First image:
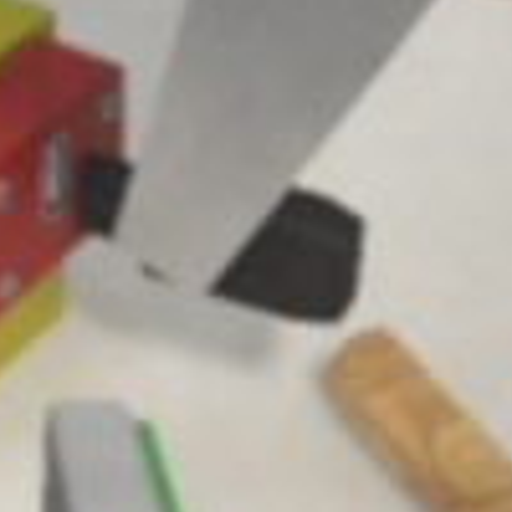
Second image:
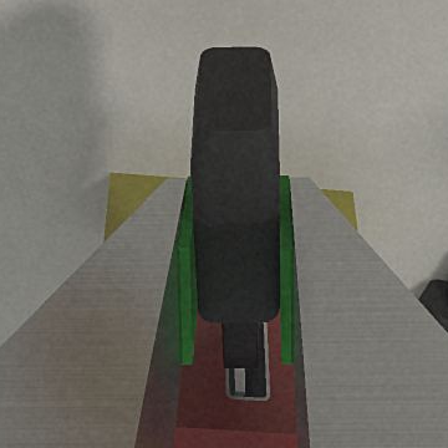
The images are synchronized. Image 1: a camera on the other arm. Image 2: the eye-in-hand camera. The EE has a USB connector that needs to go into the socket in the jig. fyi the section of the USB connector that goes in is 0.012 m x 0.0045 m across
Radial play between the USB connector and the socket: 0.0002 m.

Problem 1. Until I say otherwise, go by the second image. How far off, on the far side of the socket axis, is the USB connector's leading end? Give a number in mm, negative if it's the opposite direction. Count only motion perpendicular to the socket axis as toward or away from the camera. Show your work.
The second image: tip at (241, 332), socket at (247, 357)
The first image: tip at (80, 189), socket at (55, 178)
Let g be the gap along the axis, d the offset away from the second image's camera, and s the offset to the right in the second image
s ≈ -1.4 mm
In the second image it looks 3.0 mm out along the axis: 0.63 g + 0.78 d + 0.01 s = 3.0
In the first image it looks 0.0 mm across the axis (down is positive): 0.84 d + 0.54 s = 0.0
Solving: g = 3.7 mm, d = 0.9 mm
=> 0.9
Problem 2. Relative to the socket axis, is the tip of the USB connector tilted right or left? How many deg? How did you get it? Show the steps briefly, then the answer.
Tip at (241, 332)
30 mm back along its center line: (236, 166)
If it were straight, that would be at (273, 167)
The difference has a component of 36.3 px left
At about 8.39 px/mm, that's 36.3 / 8.39 = 4.3 mm
Its rear end leans asin(4.3 / 30) = 8° that way, so its tip points right
=> Right, 8°
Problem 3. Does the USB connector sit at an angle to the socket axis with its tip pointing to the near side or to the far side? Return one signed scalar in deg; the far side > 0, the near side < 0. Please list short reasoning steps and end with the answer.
Tip at (241, 332)
30 mm back along its center line: (236, 166)
If it were straight, that would be at (273, 167)
The difference has a component of 4.4 px to the near side
At about 5.79 px/mm, that's 4.4 / 5.79 = 0.8 mm
Its rear end leans asin(0.8 / 30) = 2° that way, so its tip points to the far side
=> 2
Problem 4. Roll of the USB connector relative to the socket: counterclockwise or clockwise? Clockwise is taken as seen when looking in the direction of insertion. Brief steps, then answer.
Across its tip, its midline runs from (224, 332) to (258, 332)
Matched to the socket, that would run from (224, 332) to (258, 331)
So it's rolled about 2° clockwise
=> Clockwise
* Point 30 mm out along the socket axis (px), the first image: (229, 252)
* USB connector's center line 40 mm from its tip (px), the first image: (336, 267)
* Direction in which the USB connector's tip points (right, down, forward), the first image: [-0.85, -0.29, 0.45]
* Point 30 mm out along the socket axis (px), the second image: (279, 197)
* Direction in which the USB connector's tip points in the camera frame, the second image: [0.01, 0.82, 0.57]
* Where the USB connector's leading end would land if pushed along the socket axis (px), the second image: (237, 349)
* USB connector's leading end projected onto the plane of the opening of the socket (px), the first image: (60, 180)
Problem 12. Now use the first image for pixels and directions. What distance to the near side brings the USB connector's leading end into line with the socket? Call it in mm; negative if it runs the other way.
1.7
